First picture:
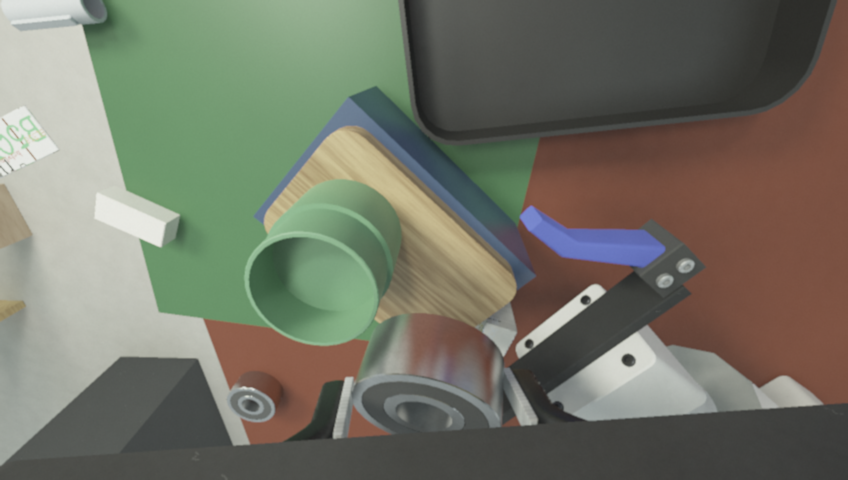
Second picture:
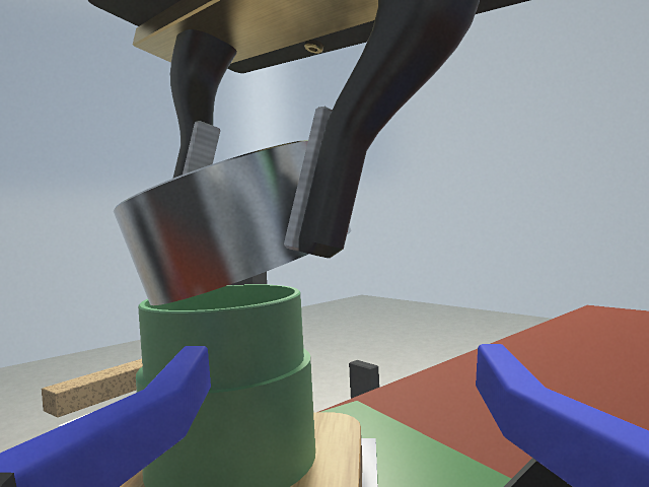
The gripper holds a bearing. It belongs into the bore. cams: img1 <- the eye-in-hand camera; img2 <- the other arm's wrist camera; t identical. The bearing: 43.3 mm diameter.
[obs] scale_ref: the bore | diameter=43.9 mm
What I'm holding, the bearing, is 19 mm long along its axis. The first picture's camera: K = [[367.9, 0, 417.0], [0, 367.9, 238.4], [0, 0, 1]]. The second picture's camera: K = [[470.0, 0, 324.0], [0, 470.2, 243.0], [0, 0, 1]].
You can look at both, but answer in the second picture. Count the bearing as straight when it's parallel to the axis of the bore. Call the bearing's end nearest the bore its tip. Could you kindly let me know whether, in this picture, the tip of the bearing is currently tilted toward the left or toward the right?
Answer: The tip is tilted toward the right.
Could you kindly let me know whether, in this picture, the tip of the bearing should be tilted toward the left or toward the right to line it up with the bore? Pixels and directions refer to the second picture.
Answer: The tip should be tilted toward the left.
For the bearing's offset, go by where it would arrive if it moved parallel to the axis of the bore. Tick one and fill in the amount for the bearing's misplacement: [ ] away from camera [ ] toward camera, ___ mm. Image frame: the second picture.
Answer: Toward camera, 44.7 mm
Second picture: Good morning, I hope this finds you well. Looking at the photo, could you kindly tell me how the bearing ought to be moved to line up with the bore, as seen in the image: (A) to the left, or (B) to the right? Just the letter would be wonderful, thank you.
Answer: A
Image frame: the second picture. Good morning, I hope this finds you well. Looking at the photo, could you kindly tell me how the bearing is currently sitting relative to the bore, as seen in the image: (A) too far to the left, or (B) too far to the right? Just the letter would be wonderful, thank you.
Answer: B
